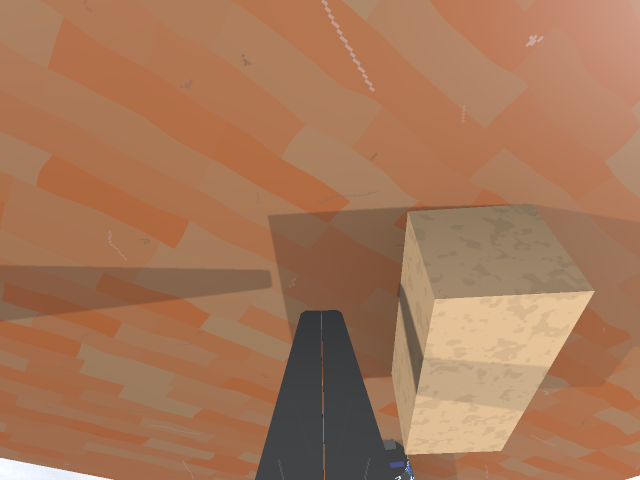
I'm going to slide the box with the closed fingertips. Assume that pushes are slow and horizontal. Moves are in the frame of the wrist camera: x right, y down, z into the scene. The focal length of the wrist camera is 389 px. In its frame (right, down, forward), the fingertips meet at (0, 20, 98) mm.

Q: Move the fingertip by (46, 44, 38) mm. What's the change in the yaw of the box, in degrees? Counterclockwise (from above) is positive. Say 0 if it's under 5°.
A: 24

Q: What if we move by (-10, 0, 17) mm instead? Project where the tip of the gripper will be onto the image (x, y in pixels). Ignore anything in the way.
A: (287, 305)

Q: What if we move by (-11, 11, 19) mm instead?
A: (285, 341)

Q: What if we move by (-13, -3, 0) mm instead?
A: (269, 305)

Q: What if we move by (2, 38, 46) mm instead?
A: (325, 396)

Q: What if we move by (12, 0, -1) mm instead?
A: (368, 318)
